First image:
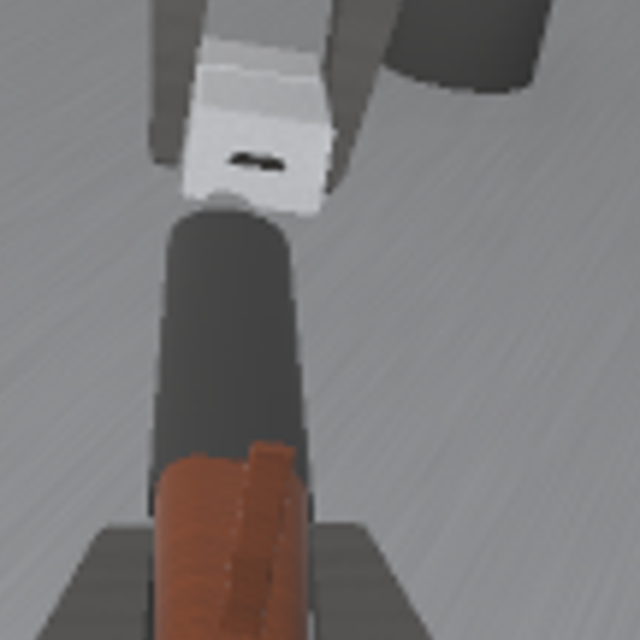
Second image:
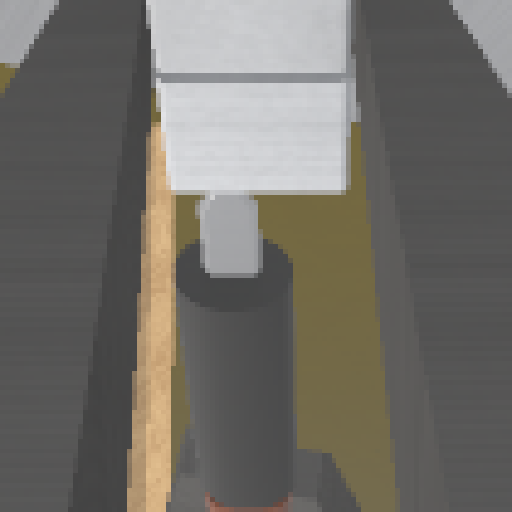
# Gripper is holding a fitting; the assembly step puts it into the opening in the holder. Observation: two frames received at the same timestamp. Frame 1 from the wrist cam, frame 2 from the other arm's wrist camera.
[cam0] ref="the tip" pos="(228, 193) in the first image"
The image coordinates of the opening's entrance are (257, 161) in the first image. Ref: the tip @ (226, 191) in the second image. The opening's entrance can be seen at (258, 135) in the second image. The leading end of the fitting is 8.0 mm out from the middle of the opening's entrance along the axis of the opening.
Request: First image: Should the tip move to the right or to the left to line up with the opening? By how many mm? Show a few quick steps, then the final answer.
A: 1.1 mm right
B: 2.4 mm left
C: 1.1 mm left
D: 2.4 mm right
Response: Tip at (228, 193), opening at (257, 161)
Gap along the axis ≈ 8.0 mm
Pushed straight in, it lands at (228, 161)
Its miss has a component of 29.2 px to the left
Scale that way ≈ 12.24 px/mm
Offset = 29.2 / 12.24 = 2.4 mm
Final answer: D
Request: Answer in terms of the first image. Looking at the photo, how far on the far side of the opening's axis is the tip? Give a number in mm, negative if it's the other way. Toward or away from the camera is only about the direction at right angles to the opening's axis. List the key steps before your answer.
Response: The first image: tip at (228, 193), opening at (257, 161)
The second image: tip at (226, 191), opening at (258, 135)
Let g be the gap along the axis, d the offset away from the first image's camera, and s the offset to the right in the first image
s ≈ -2.4 mm
In the first image it looks 2.4 mm out along the axis: 0.31 g + 0.95 d + 0.02 s = 2.4
In the second image it looks 3.6 mm out along the axis: 0.5 g - 0.85 d + 0.19 s = 3.6
Solving: g = 8.0 mm, d = 0.0 mm
Final answer: 0.0
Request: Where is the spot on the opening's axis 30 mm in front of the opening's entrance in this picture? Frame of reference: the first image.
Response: (264, 300)
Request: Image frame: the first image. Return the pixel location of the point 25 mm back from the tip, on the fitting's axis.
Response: (229, 320)
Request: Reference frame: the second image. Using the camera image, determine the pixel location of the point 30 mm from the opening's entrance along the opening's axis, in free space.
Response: (267, 339)
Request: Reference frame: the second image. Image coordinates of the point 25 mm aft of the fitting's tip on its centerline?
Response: (238, 350)
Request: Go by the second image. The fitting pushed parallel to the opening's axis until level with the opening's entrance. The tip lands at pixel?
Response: (222, 129)
